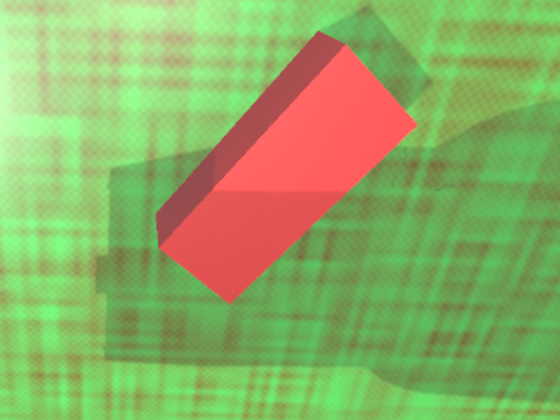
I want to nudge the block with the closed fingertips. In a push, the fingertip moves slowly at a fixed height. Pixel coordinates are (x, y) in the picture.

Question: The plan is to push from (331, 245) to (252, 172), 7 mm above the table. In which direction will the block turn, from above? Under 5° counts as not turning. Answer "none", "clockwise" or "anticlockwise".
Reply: clockwise
